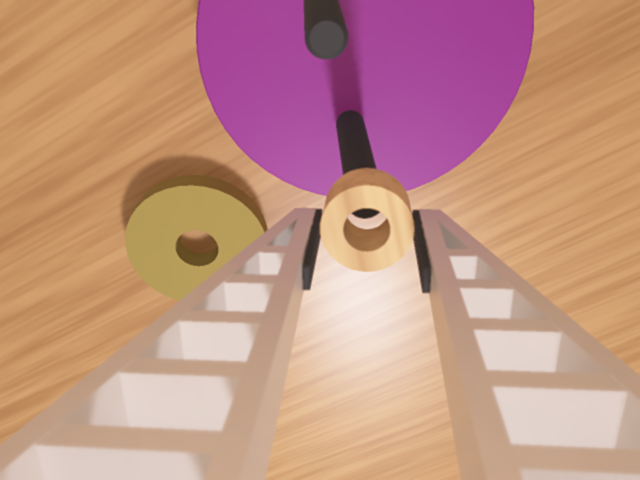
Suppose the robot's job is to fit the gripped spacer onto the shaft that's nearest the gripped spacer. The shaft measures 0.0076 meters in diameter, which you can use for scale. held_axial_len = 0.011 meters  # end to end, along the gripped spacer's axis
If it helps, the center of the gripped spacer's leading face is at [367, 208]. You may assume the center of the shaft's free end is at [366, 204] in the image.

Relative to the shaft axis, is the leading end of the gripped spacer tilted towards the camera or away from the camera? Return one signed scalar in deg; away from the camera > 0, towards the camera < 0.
+10
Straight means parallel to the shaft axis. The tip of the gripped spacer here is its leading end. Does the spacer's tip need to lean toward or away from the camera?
It needs to lean toward the camera.
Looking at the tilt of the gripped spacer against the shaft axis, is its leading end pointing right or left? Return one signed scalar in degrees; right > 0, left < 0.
+4
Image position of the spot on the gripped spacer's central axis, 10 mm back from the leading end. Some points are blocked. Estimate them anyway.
[366, 227]
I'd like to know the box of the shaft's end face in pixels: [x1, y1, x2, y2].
[351, 191, 380, 217]
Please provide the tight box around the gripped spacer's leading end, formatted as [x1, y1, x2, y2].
[324, 167, 410, 247]
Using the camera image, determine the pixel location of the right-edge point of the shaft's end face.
[380, 201]
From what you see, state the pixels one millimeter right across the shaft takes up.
5.0
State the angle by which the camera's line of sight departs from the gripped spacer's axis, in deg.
20°
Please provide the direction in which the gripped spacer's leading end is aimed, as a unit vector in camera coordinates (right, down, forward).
[0.08, -0.39, 0.92]
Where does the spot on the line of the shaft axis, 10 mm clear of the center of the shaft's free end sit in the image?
[371, 230]
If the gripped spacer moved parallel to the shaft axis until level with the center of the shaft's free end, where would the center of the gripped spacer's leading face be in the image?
[366, 204]
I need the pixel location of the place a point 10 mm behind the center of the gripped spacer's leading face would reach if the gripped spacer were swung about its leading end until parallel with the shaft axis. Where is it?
[372, 235]
